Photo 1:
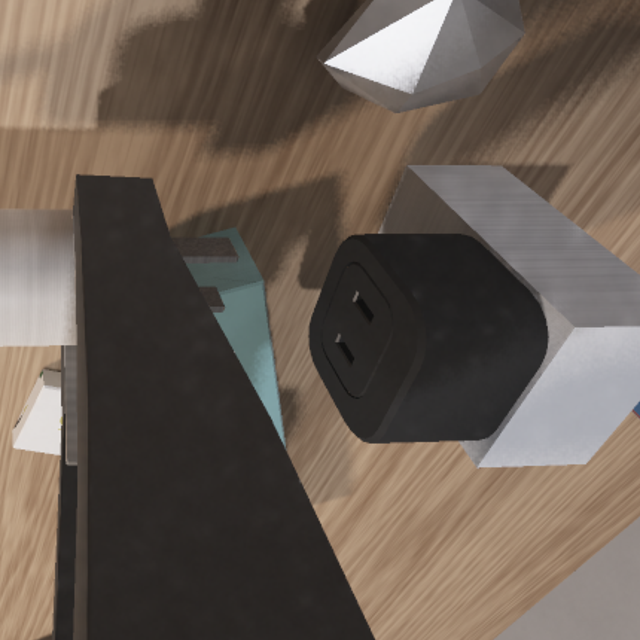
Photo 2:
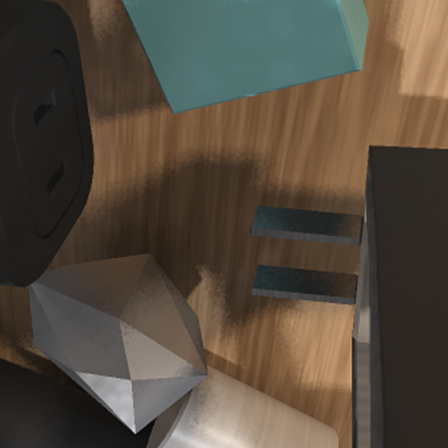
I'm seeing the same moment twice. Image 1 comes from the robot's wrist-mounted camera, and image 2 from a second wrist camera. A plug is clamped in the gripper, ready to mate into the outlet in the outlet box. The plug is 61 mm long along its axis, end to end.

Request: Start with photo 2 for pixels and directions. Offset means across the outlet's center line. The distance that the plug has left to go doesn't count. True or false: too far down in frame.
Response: True

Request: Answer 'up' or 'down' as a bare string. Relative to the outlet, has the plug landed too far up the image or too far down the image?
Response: down

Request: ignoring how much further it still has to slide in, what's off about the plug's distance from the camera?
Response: it's too far
